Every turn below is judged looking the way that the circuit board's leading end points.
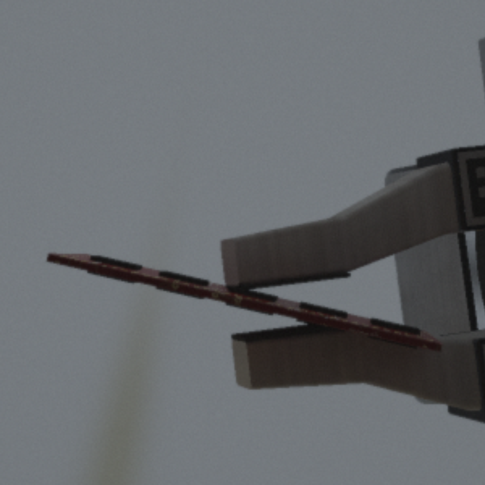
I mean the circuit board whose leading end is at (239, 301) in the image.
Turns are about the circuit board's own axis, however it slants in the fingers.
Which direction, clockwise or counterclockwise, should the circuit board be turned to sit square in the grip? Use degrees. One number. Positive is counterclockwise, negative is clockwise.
-19.0

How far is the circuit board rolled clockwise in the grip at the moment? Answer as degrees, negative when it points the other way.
-19.0
